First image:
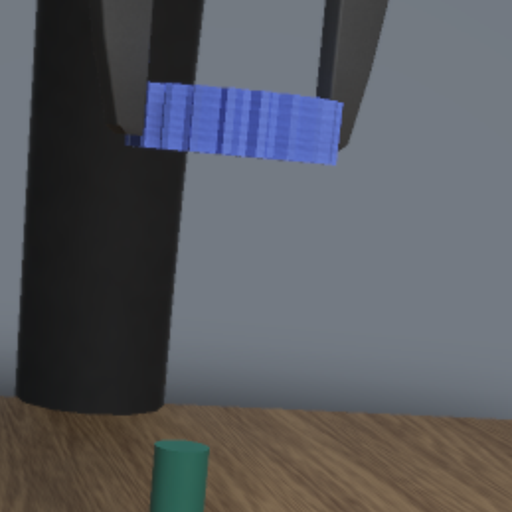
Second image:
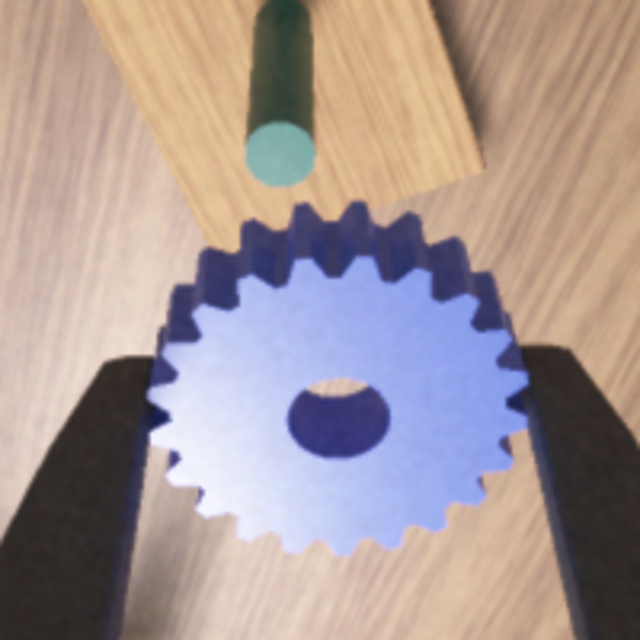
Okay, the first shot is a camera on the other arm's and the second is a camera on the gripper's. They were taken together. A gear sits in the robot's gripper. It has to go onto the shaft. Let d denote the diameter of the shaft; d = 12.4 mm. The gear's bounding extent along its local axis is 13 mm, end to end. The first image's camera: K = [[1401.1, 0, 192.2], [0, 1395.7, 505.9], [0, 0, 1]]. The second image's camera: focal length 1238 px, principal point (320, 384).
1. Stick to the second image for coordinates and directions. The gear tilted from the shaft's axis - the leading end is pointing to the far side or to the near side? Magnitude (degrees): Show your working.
If it were straight, the gear would be seen about 36° from end-on
It's seen about 36° from end-on
Its tail end leans 36 - 36 = 0°
Answer: 0°
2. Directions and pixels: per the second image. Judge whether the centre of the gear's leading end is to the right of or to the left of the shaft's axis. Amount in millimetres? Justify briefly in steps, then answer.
Leading end at (335, 357), shaft at (280, 155)
Gap along the axis ≈ 63.9 mm
Pushed straight on, it lands at (325, 136)
Its miss has a component of 45.8 px right
Scale that way ≈ 5.84 px/mm
Offset = 45.8 / 5.84 = 7.8 mm
Answer: 7.8 mm right
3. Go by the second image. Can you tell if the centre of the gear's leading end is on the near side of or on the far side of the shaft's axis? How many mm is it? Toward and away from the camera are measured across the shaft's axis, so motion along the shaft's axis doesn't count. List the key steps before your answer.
The second image: leading end at (335, 357), shaft at (280, 155)
The first image: leading end at (230, 155), shaft at (182, 445)
Let g be the gap along the axis, d the offset away from the second image's camera, and s the offset to the right in the second image
s ≈ 7.8 mm
In the second image it looks 25.4 mm out along the axis: 0.45 g + 0.89 d - 0.04 s = 25.4
In the first image it looks 64.0 mm out along the axis: 0.98 g - 0.18 d + 0.1 s = 64.0
Solving: g = 63.9 mm, d = -3.4 mm
Answer: 3.4 mm to the near side
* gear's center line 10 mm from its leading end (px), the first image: (235, 107)
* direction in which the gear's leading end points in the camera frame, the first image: [-0.09, 0.97, 0.24]
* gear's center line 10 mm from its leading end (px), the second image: (338, 404)
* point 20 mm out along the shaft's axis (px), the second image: (278, 213)
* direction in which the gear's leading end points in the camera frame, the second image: [-0.03, -0.60, 0.80]
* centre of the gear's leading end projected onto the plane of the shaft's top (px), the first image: (204, 441)
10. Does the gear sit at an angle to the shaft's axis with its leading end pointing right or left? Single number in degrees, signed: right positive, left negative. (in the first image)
0
